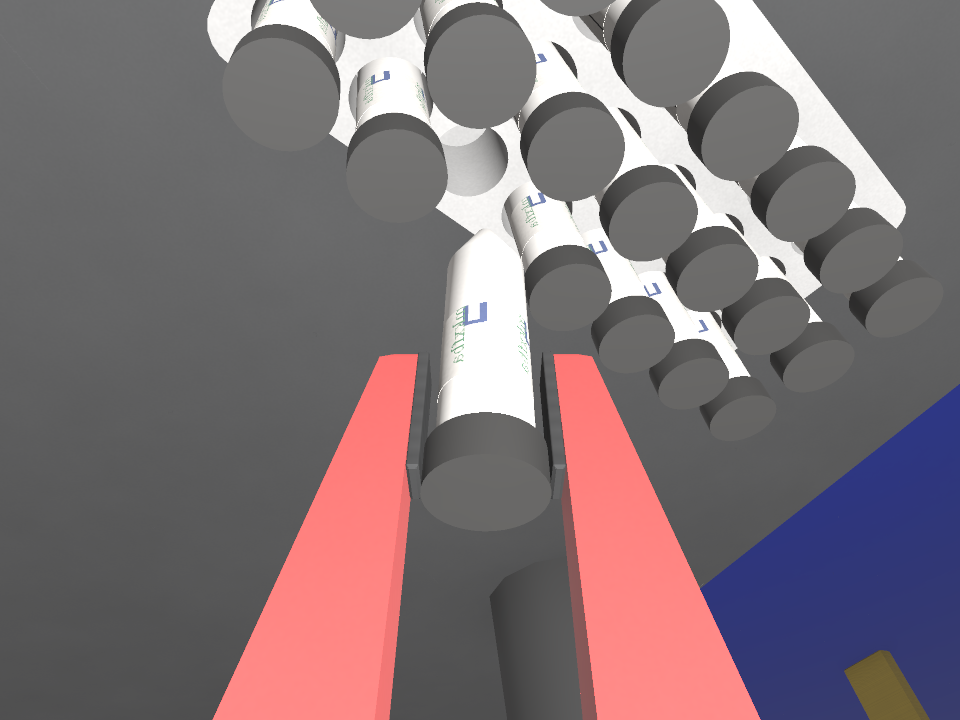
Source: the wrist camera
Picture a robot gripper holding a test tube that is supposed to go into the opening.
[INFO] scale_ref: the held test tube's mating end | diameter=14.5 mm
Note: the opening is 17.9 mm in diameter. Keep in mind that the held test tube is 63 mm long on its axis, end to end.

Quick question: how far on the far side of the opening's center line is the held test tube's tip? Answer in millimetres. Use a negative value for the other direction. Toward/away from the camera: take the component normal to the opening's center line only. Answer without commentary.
+4

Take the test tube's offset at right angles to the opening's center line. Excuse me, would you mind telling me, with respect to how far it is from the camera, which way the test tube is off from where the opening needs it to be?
Too far from the camera

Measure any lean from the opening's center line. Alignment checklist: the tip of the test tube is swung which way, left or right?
right

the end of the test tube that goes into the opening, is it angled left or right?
right
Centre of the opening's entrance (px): [469, 161]
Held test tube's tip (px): [485, 235]
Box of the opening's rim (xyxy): [431, 123, 508, 196]
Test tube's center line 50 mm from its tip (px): [485, 420]
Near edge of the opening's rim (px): [460, 124]
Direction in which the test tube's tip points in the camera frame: [0.01, -0.68, 0.74]
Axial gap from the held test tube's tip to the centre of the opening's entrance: 26 mm
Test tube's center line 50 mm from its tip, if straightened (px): [531, 415]
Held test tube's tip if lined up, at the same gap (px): [485, 218]
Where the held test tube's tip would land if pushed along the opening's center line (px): [470, 177]
